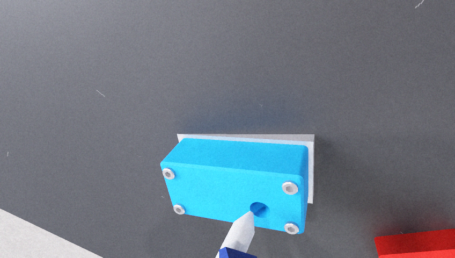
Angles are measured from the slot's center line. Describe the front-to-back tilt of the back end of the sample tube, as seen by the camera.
Leaning away from the camera
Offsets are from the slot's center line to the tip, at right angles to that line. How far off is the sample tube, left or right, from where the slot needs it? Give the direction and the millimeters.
3 mm left
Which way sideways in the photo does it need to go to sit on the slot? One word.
right
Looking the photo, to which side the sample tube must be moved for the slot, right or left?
Right
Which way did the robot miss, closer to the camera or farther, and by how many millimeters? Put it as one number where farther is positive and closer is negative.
-6 mm
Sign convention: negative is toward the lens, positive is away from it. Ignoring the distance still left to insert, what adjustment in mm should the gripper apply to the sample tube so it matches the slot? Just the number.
6
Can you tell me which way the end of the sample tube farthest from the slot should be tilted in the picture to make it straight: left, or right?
Right
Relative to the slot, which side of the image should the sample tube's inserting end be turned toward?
Left
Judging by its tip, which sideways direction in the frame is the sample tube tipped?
Right
